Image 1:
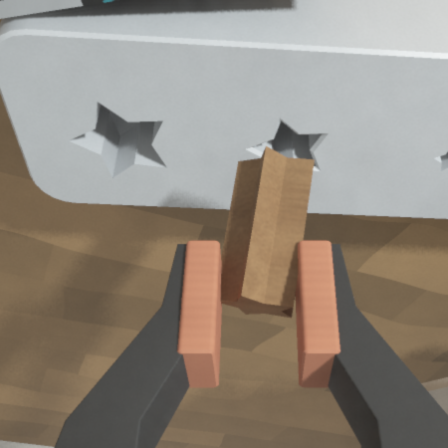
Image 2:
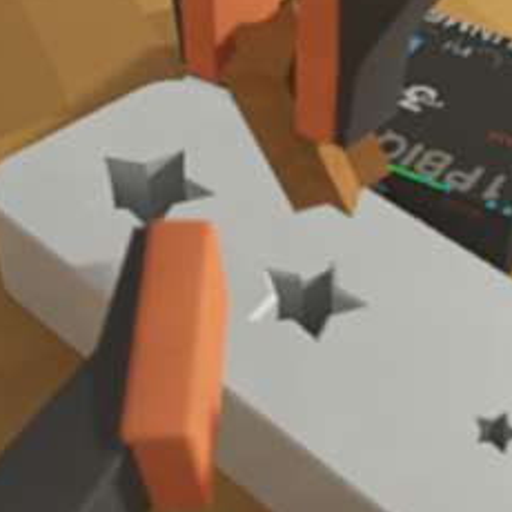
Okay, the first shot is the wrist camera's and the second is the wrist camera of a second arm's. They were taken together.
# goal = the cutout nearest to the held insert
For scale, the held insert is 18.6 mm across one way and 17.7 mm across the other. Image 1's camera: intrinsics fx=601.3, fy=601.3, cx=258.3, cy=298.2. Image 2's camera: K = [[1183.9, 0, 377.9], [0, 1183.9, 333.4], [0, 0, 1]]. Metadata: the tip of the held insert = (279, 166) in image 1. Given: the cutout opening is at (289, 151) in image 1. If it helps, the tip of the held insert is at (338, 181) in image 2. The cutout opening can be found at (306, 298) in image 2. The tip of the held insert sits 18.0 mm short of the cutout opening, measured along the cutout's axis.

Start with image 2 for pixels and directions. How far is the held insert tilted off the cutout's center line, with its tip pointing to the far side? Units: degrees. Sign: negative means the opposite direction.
9.2

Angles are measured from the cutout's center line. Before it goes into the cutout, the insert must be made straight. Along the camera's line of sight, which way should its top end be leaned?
Away from the camera

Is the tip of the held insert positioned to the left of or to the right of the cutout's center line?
Right

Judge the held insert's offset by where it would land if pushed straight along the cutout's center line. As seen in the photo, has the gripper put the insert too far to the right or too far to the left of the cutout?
It has put it too far to the right.

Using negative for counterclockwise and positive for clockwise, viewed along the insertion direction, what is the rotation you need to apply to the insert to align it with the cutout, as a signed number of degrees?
+3.6°

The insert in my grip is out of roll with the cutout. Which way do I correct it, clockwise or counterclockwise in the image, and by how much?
Clockwise, by 3.6°.

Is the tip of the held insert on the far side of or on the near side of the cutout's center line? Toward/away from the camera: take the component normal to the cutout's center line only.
Far side

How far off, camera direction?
12 mm too far from the camera.
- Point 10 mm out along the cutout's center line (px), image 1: (290, 178)
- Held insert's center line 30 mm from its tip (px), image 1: (259, 289)
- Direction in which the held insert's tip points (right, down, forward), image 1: [0.15, -0.96, 0.23]
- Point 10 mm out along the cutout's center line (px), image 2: (306, 258)
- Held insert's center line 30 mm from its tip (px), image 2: (279, 60)
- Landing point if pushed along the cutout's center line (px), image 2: (336, 255)
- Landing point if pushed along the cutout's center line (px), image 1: (278, 114)

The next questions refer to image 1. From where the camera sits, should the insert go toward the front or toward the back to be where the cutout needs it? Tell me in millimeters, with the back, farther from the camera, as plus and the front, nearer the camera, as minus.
+13 mm
